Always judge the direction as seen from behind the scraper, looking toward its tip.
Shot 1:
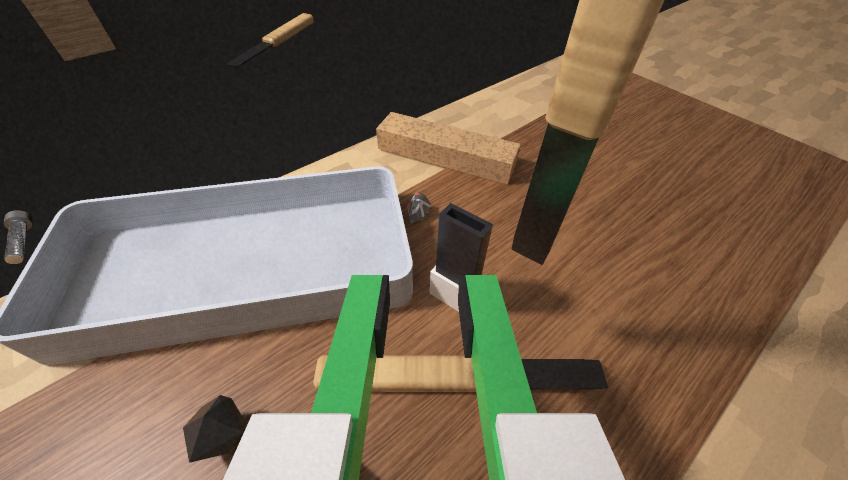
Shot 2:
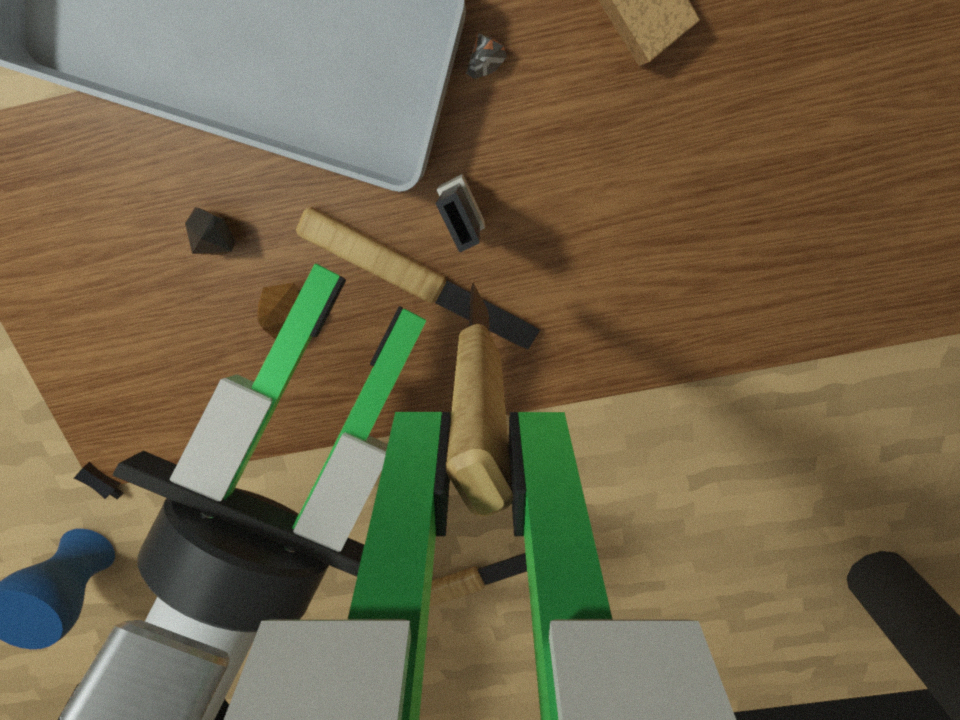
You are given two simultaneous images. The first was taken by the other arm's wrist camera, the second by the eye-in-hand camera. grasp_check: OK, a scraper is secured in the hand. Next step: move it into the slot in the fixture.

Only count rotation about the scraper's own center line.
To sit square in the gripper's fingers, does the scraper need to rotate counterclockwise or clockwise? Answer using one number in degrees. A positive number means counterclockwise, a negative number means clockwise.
-26
